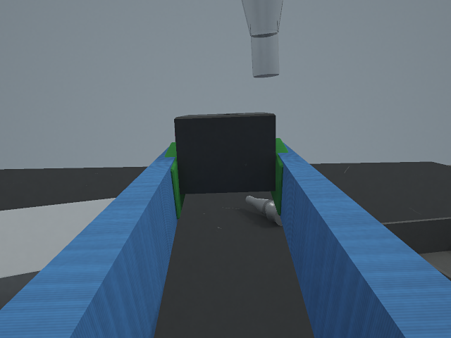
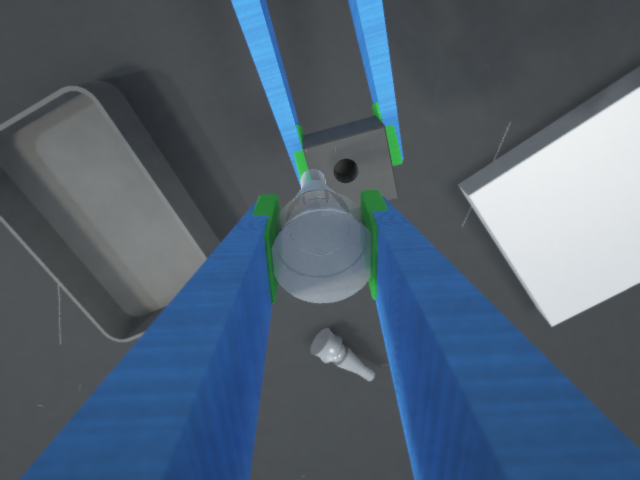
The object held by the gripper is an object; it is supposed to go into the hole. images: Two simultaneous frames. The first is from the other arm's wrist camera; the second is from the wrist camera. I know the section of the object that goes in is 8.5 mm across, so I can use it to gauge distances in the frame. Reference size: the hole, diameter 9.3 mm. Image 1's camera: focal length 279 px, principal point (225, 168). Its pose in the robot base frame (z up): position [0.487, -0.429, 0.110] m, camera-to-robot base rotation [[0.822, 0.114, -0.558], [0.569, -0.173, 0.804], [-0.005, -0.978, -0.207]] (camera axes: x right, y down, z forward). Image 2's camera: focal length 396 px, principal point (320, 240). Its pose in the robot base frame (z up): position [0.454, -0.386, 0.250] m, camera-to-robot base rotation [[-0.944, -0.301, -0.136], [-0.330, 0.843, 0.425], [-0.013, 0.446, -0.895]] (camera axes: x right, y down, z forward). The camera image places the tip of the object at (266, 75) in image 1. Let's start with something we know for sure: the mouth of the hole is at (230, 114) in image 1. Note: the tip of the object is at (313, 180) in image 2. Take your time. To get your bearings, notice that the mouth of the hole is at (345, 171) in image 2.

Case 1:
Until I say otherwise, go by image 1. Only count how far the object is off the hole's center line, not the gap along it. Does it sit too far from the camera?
No.
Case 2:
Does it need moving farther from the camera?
Yes.
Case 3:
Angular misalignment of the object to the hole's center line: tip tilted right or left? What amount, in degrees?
right, 2.3°
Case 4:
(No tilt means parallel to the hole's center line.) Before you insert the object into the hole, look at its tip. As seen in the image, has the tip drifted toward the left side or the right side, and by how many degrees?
The right side, 2.3 degrees
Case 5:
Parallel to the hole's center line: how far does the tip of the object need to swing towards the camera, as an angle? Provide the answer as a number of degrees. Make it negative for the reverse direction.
-1.5
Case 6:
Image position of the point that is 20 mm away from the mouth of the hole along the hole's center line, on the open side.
(228, 51)
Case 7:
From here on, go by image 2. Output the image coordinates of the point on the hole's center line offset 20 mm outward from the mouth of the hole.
(350, 188)
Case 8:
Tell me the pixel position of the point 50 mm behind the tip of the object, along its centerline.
(322, 249)
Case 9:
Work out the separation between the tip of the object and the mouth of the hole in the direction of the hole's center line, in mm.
11.7 mm
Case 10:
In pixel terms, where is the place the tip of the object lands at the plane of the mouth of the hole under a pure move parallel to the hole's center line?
(313, 171)
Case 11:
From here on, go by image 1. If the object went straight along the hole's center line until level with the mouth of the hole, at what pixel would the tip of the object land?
(266, 113)
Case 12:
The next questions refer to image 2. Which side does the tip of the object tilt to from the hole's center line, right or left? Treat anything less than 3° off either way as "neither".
neither
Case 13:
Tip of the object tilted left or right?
Left
